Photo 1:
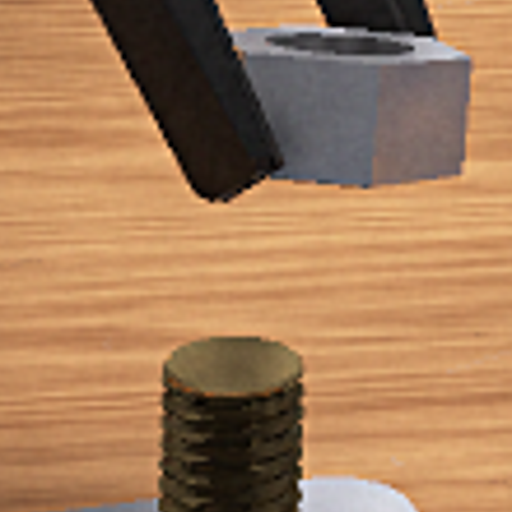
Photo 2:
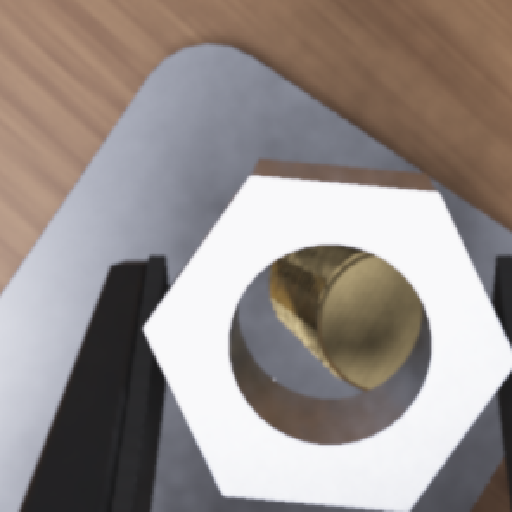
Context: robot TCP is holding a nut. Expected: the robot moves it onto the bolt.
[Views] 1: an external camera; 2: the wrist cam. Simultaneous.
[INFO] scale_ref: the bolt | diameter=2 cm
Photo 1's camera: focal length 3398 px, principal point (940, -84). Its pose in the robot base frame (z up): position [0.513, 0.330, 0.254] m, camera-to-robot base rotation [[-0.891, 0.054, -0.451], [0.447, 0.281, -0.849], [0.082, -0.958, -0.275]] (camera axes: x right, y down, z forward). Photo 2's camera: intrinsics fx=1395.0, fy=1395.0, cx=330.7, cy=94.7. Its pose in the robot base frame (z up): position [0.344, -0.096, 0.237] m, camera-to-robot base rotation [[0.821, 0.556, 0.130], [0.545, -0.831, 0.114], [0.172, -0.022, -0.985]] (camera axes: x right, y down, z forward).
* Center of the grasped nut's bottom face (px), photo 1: (331, 164)
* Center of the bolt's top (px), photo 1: (233, 361)
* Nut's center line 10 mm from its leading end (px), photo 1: (336, 93)
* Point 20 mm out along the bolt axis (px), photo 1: (237, 228)
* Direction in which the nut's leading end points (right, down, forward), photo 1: [-0.09, 0.99, 0.09]
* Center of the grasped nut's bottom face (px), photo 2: (330, 308)
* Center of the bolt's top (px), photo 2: (389, 322)
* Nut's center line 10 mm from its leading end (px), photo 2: (330, 329)
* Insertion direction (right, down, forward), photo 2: [-0.17, 0.02, 0.98]
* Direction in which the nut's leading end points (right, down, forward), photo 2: [0.00, -0.06, 1.00]
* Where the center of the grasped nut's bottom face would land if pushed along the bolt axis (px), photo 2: (294, 281)
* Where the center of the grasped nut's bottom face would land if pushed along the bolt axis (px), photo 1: (325, 344)

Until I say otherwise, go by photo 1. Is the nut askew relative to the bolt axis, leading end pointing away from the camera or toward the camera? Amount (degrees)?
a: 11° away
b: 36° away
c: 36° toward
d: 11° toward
d

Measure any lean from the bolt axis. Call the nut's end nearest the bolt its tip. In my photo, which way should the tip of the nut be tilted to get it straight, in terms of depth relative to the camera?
Away from the camera

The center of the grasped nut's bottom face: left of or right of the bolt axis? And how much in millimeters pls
12.5 mm right

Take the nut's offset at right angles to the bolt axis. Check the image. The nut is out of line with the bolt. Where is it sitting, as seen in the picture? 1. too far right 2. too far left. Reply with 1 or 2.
1

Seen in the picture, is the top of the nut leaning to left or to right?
right

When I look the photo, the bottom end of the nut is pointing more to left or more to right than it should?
left

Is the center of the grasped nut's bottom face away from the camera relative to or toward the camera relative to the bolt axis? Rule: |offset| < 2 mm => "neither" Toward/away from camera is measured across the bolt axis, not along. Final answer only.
Away

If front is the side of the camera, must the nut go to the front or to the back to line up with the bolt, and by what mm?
To the front, 6.1 mm.

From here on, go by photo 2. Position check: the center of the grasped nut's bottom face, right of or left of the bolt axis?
Left
